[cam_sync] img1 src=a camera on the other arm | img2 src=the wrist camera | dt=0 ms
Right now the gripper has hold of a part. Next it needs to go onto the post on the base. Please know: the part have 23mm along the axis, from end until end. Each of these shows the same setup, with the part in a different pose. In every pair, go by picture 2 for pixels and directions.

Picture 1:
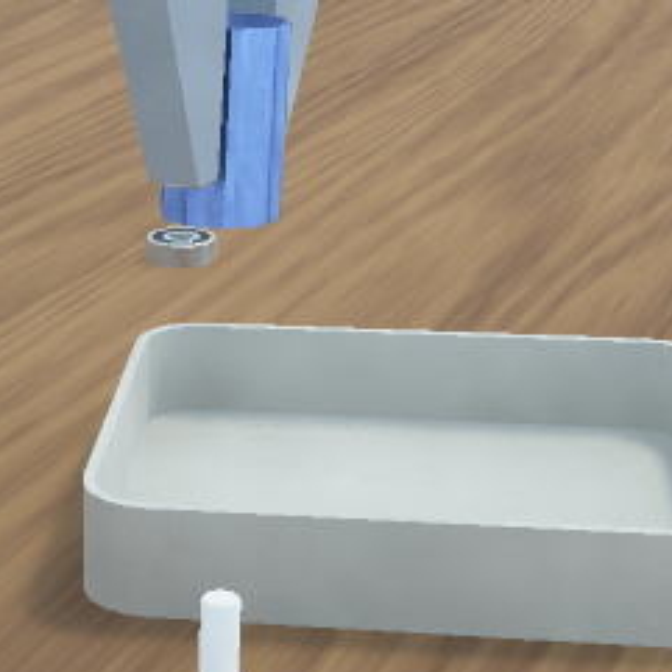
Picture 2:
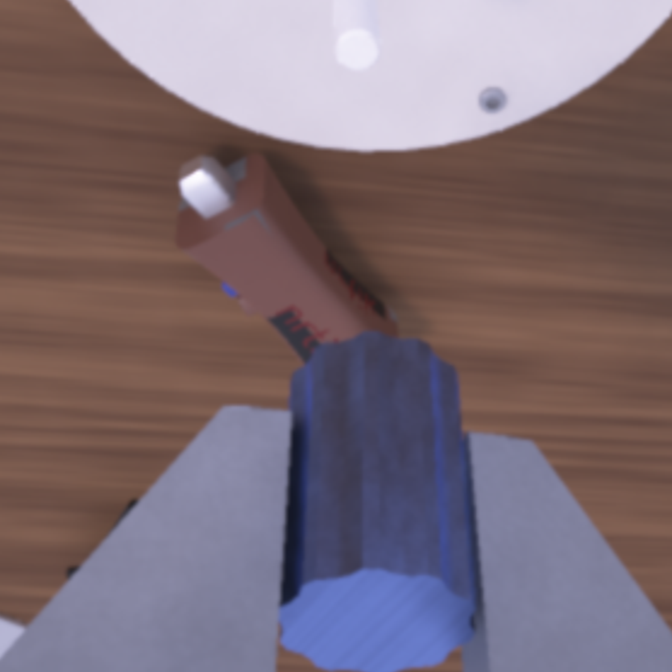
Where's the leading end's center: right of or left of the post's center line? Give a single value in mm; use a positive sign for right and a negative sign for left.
-1
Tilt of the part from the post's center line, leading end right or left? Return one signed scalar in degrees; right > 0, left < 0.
2
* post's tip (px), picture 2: (358, 52)
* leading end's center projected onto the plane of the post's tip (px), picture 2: (354, 65)

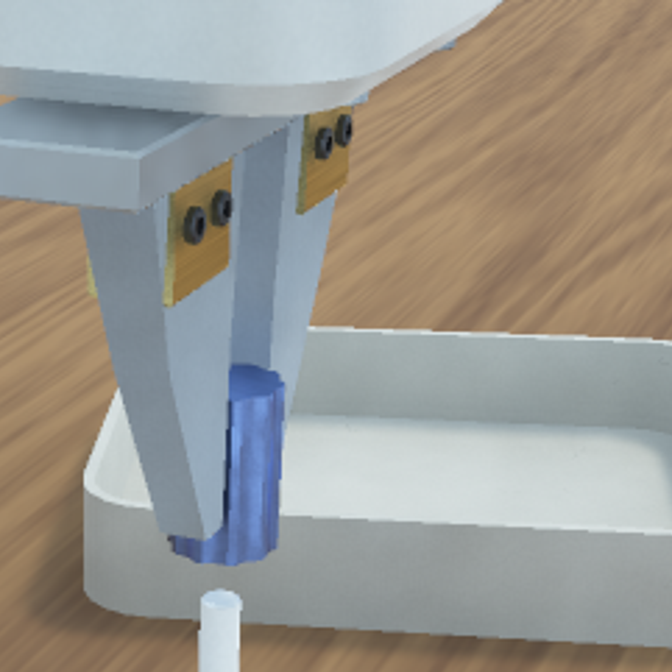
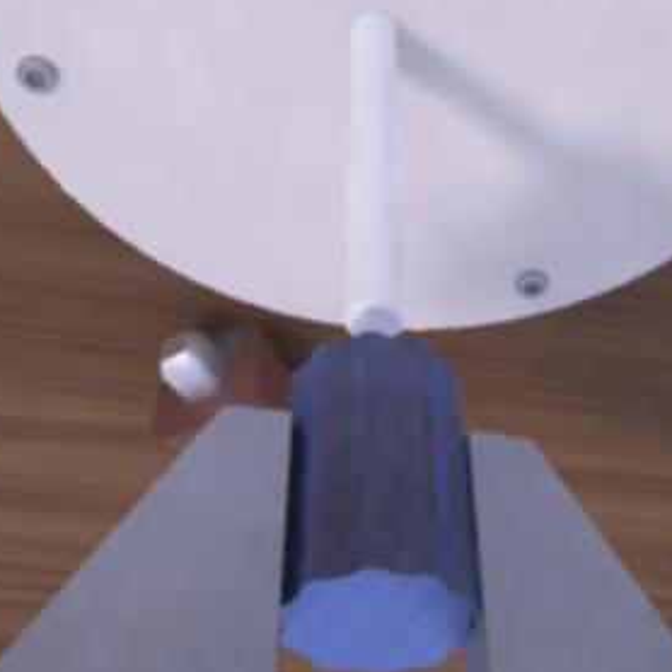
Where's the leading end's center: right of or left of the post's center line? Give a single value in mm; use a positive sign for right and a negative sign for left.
0
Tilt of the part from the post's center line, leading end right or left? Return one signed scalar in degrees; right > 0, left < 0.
0
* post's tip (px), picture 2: (374, 324)
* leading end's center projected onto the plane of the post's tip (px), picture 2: (374, 324)

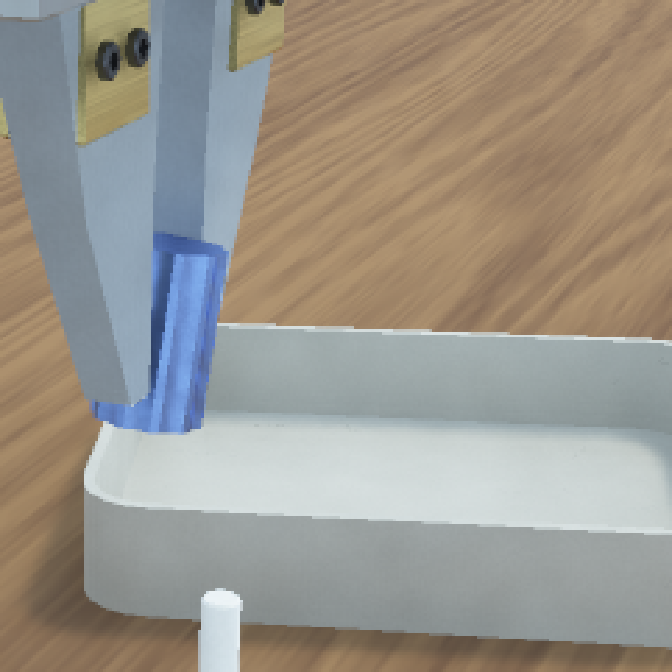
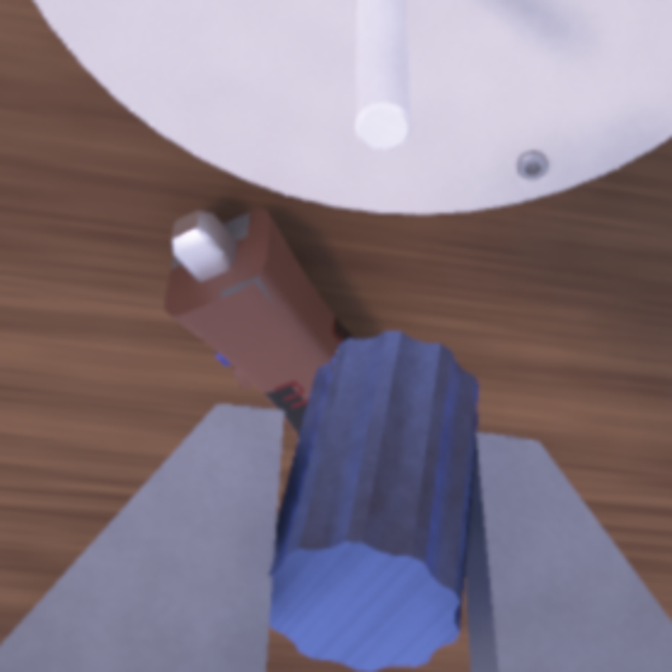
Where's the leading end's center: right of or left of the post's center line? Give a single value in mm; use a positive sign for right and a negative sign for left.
1
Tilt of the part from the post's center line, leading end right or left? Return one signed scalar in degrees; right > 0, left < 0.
8
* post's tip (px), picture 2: (383, 128)
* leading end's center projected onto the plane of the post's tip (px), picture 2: (392, 213)

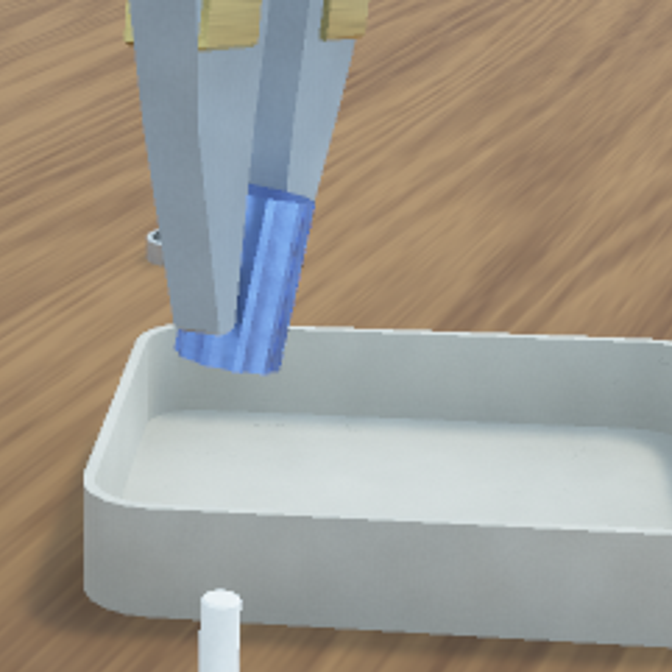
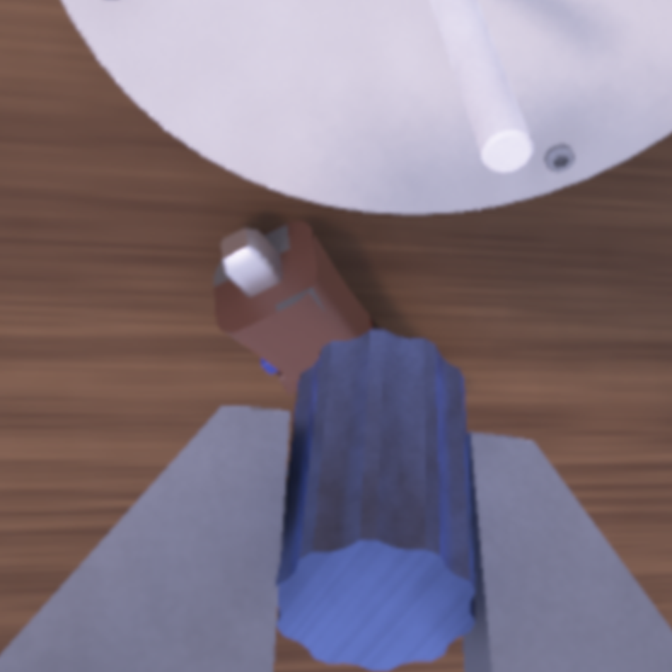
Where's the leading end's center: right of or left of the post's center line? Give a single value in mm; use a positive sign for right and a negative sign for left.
-18
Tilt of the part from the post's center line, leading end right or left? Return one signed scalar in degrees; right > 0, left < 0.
7
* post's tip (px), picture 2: (508, 154)
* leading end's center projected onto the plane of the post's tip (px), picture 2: (344, 193)

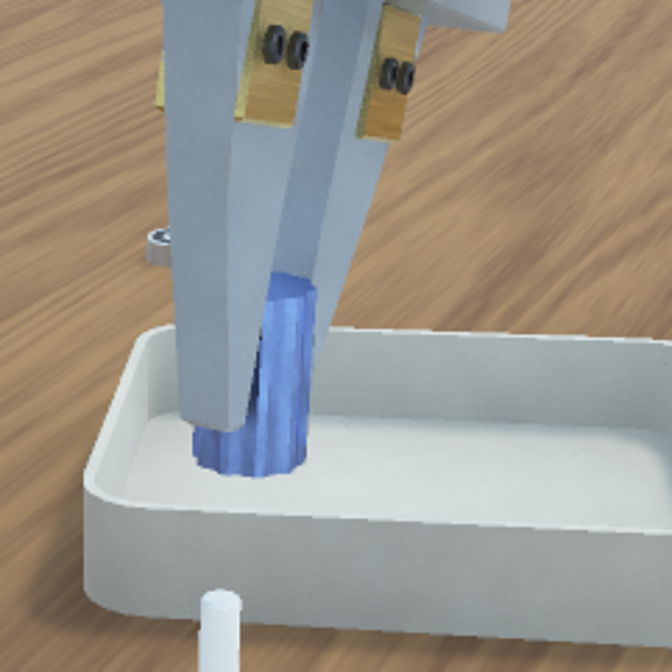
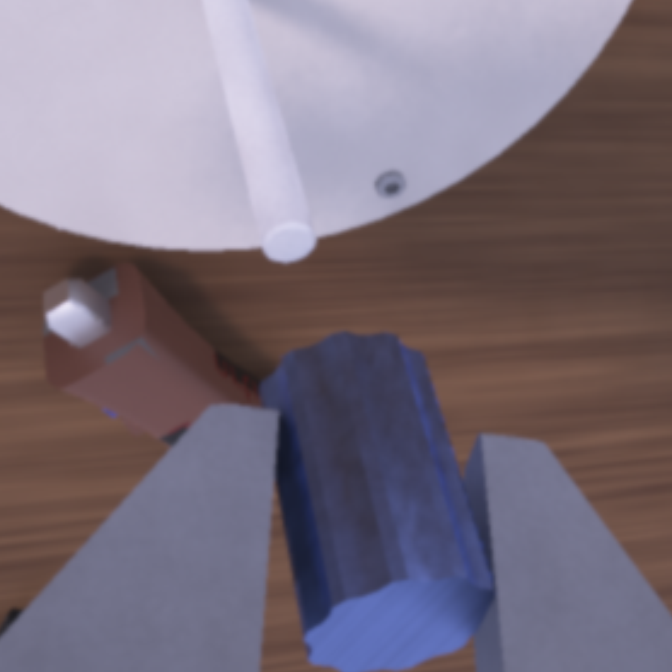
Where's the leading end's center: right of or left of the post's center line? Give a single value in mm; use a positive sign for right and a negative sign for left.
1
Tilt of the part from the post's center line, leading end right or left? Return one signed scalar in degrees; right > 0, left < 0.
2
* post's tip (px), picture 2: (290, 245)
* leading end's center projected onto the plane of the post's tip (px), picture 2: (297, 220)
